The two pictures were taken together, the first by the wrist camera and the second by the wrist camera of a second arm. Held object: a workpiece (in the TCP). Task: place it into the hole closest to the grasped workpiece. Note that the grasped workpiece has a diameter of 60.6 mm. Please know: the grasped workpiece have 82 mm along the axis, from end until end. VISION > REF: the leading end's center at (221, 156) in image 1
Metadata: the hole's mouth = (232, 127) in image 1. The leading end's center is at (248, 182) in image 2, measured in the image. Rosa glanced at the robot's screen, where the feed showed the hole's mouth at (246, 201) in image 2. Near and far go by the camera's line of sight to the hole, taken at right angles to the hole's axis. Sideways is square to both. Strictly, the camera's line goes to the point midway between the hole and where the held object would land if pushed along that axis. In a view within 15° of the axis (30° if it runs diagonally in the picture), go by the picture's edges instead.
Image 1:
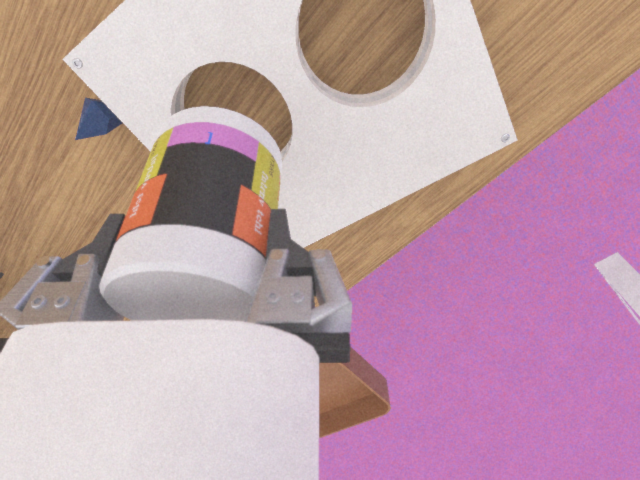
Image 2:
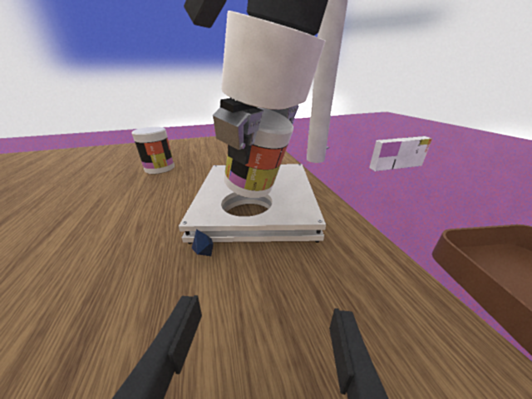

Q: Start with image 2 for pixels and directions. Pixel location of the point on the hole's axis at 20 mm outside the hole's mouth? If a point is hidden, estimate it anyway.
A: (246, 188)

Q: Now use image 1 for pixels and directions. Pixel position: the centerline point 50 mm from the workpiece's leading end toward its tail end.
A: (203, 237)

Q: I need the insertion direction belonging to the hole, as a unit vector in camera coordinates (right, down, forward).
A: [0.01, -0.60, 0.80]

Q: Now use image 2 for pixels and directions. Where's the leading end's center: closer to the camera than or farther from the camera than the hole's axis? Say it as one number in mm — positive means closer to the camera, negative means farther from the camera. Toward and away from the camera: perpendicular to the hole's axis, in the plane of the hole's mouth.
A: 2.6

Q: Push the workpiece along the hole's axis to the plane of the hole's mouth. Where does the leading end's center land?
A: (249, 202)

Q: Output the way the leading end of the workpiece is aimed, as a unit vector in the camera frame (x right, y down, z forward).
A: [-0.26, 0.73, 0.63]

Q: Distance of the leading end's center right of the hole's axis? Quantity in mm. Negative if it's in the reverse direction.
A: 3.3

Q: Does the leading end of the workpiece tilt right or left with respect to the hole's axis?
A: left

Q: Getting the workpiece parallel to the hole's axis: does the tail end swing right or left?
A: left

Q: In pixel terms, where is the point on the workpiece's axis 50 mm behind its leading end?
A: (257, 146)

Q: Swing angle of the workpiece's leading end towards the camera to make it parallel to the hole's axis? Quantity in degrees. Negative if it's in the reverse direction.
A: 12

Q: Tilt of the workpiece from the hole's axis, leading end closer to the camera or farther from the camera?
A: farther

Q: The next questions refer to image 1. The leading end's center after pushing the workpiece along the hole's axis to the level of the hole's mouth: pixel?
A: (233, 134)

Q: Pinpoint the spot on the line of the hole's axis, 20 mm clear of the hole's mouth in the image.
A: (224, 140)

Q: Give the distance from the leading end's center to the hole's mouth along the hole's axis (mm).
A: 29.3 mm
